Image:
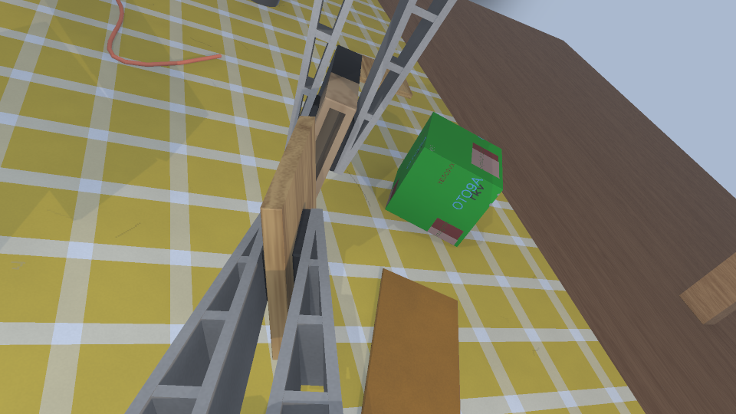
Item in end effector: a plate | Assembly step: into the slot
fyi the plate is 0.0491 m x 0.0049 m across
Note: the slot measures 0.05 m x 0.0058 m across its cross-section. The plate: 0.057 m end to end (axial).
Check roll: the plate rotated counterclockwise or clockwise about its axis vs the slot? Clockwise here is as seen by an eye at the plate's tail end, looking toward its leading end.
counterclockwise
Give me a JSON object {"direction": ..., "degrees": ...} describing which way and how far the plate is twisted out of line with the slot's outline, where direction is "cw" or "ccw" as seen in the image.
{"direction": "ccw", "degrees": 21}
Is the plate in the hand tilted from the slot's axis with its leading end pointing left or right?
right
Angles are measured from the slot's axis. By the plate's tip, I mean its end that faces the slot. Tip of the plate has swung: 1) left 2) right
2
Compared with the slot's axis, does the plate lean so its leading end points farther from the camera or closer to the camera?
farther
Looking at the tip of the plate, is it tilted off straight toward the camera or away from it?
Away
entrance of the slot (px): [312, 169]
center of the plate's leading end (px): [308, 183]
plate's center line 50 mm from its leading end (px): [281, 275]
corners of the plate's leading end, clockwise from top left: [299, 115], [315, 116], [316, 241], [303, 240]
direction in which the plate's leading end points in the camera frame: [0.04, -0.52, 0.85]
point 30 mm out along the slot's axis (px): [301, 218]
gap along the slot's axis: 9 mm
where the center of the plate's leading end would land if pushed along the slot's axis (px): [311, 169]
